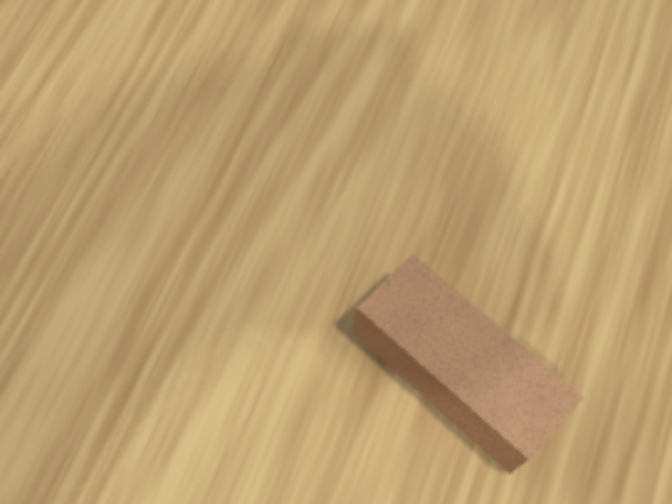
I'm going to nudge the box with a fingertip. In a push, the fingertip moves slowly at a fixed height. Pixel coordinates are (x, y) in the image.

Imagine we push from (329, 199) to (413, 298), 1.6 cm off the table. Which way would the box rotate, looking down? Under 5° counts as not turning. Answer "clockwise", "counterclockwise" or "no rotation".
no rotation
